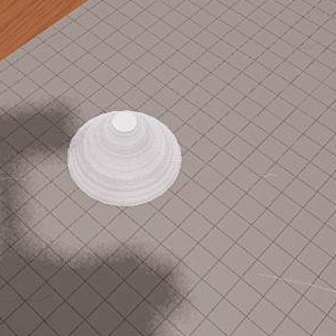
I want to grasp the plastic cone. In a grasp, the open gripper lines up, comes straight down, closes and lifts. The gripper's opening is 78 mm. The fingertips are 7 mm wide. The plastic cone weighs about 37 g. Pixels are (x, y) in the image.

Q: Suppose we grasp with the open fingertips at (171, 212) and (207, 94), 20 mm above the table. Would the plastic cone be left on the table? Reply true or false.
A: true
